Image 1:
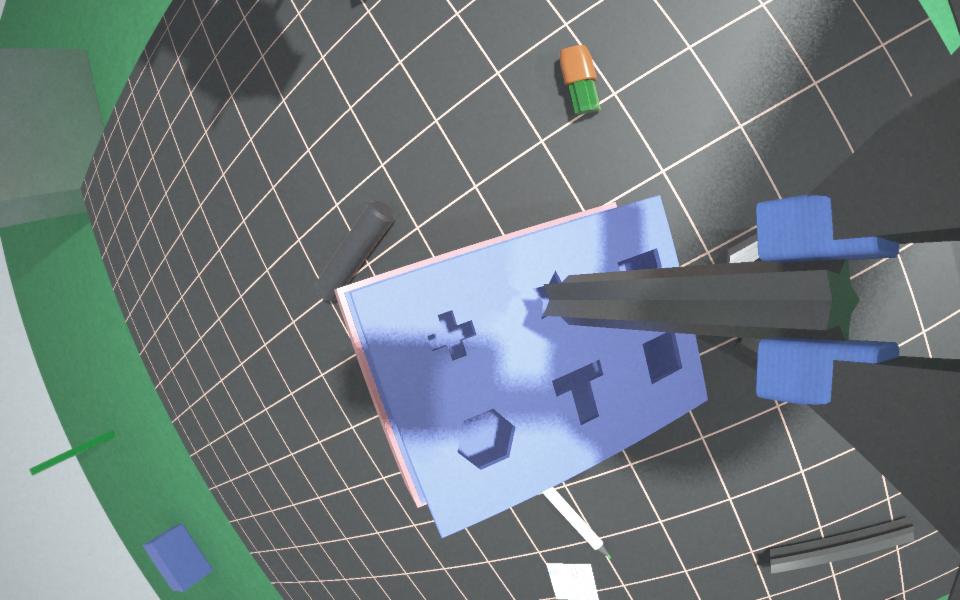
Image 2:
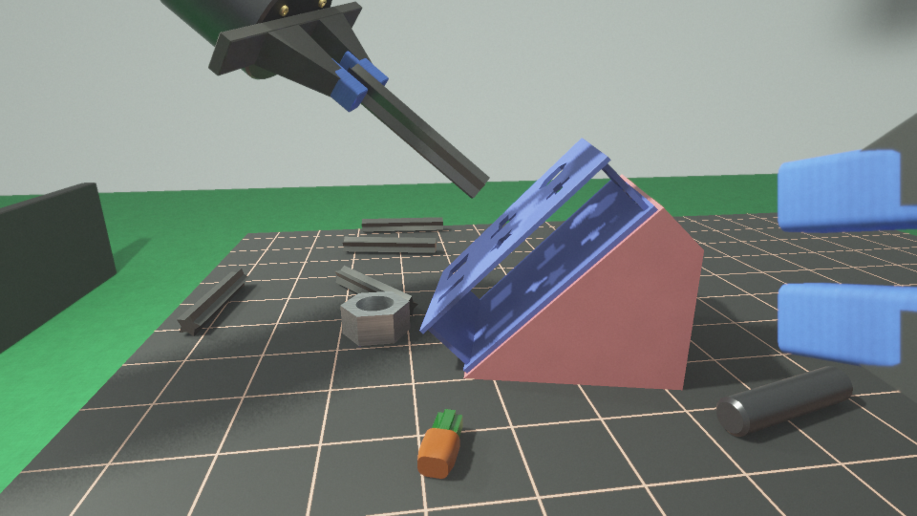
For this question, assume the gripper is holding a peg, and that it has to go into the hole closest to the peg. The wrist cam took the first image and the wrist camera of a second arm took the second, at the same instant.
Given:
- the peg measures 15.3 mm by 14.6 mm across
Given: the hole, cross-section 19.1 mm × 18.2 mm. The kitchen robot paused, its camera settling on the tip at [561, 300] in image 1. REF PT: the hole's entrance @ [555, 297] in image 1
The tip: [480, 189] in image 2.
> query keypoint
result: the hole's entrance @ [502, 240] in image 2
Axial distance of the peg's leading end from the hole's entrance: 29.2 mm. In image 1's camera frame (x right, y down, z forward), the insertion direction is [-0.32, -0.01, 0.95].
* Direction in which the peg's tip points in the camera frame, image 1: [-0.39, 0.00, 0.92]
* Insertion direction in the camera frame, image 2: [0.72, 0.68, 0.15]
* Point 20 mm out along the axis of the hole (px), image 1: [583, 297]
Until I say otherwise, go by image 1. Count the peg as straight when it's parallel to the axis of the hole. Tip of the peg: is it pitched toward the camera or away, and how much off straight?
Toward, 4°
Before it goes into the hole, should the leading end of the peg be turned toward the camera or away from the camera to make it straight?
away
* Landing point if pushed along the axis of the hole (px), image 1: [523, 299]
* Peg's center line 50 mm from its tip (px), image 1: [680, 300]
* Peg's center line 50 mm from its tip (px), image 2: [408, 127]
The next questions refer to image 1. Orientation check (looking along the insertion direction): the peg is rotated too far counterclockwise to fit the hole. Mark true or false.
False
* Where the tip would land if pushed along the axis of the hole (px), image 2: [518, 226]
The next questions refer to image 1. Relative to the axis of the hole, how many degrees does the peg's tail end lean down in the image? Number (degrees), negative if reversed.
-1
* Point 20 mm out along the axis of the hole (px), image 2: [476, 216]
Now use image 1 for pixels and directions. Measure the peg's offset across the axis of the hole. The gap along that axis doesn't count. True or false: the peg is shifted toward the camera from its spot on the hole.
True
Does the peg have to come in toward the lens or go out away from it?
out
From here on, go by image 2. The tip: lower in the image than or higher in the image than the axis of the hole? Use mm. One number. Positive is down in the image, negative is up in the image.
-11.9
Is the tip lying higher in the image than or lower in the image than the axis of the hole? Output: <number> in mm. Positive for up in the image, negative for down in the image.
+11.9
